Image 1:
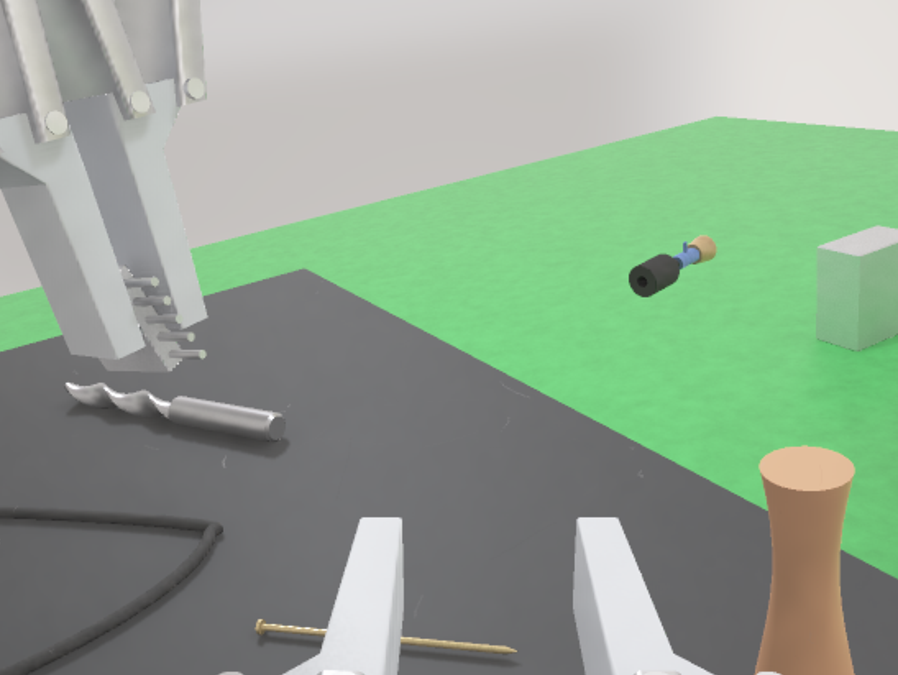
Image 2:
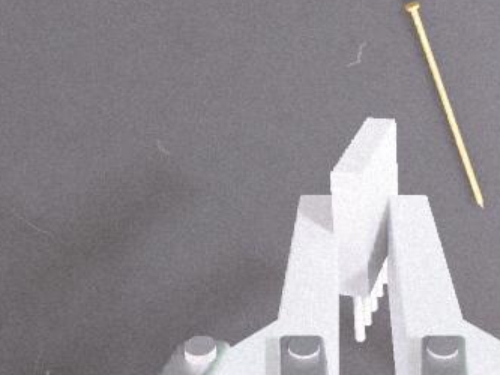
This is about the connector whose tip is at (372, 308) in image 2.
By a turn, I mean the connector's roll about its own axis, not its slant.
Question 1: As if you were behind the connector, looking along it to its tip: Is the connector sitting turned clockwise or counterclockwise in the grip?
clockwise

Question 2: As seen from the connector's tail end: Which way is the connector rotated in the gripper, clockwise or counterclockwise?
clockwise
